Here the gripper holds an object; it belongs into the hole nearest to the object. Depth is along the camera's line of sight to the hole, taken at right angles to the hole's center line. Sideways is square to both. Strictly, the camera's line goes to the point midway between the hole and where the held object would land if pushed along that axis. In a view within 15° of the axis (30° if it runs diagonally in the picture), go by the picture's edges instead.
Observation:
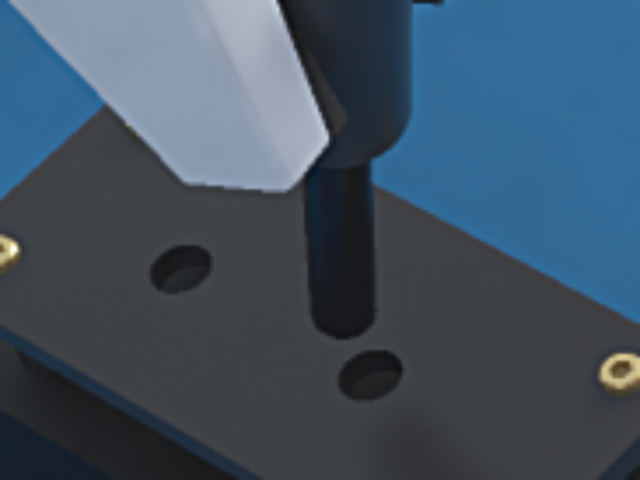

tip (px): (343, 310)
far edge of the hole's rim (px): (360, 352)
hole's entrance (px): (370, 375)
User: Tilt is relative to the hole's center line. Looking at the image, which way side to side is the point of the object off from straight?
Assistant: Left
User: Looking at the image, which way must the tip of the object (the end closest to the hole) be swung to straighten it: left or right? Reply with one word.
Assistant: right
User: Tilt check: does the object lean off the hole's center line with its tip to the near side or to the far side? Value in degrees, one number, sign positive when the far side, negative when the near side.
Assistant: 17.2
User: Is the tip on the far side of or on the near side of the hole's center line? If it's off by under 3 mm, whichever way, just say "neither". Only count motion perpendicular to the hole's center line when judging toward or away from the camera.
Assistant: neither
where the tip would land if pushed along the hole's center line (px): (370, 374)
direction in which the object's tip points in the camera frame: [-0.13, 0.42, 0.90]
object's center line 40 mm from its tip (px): (332, 63)
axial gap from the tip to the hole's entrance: 8.8 mm
